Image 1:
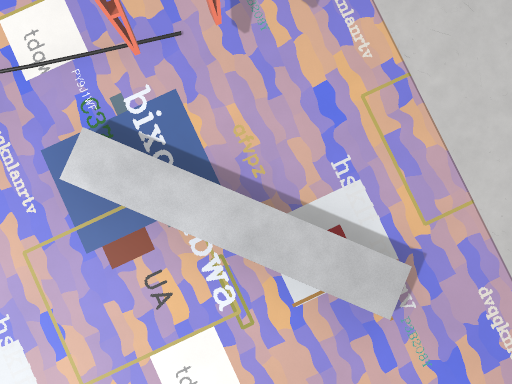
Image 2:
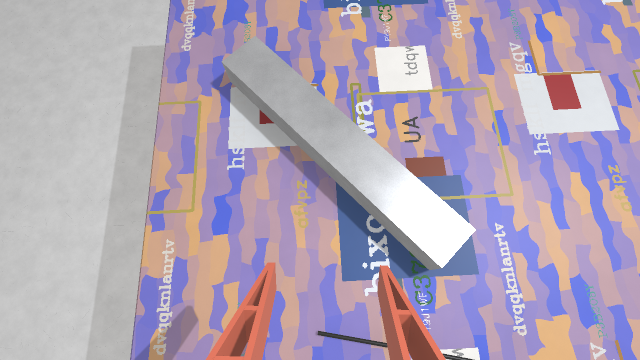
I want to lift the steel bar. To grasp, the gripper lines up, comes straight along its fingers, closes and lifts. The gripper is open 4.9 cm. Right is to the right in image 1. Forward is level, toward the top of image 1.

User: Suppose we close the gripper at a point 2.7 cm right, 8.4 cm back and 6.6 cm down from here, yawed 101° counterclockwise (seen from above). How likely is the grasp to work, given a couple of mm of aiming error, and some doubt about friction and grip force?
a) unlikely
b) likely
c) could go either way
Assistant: a
